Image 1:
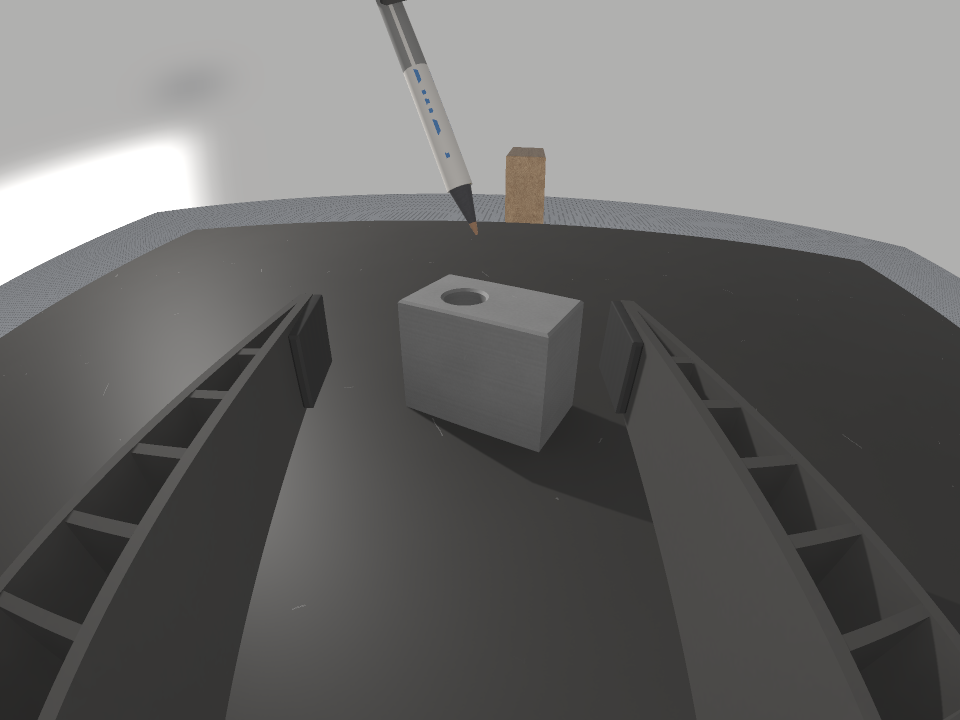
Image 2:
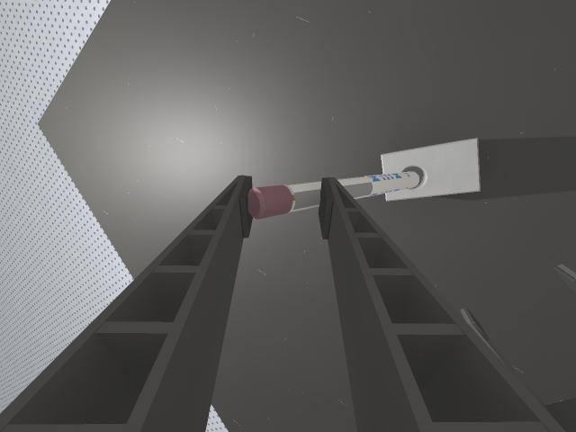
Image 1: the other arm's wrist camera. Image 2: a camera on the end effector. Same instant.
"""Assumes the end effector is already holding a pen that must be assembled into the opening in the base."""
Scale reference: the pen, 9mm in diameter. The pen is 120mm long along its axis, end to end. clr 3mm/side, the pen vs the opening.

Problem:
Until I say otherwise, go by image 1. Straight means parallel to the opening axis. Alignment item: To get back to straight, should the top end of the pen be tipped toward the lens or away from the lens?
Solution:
The top end should be tipped 19° toward the lens.

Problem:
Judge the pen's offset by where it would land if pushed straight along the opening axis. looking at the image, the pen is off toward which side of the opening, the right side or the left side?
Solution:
the right side

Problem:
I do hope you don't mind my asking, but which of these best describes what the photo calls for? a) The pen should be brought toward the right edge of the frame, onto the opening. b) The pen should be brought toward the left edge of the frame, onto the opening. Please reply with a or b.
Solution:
b

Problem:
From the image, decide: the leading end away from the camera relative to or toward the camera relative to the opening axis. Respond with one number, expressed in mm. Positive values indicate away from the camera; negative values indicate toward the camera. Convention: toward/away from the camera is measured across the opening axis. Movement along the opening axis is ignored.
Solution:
0

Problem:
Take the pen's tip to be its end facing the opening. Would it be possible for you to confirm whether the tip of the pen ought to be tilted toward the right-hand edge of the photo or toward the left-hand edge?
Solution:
It ought to be tilted toward the left-hand edge.

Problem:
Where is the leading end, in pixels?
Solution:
(476, 234)

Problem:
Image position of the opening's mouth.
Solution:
(464, 296)

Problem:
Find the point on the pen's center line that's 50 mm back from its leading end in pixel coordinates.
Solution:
(428, 103)

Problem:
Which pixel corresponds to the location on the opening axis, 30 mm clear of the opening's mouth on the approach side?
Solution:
(464, 213)

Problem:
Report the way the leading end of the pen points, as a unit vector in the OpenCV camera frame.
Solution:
[0.33, 0.93, 0.17]

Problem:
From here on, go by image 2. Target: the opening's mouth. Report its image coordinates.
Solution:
(413, 177)

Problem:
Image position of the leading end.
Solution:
(423, 177)

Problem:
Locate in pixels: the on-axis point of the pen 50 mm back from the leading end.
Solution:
(380, 184)

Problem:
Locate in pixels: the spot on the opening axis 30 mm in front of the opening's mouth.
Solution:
(417, 183)

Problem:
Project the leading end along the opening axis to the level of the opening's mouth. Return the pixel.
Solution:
(419, 174)

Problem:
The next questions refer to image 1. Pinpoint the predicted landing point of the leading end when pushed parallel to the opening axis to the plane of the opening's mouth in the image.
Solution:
(476, 296)

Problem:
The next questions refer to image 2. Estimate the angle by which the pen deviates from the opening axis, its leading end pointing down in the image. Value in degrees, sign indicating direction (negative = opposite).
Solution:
1

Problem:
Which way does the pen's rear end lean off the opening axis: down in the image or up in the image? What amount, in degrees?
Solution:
Up, 1 degree

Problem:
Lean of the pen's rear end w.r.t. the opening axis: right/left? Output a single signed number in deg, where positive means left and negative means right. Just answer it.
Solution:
27

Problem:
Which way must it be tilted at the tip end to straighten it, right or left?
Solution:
left
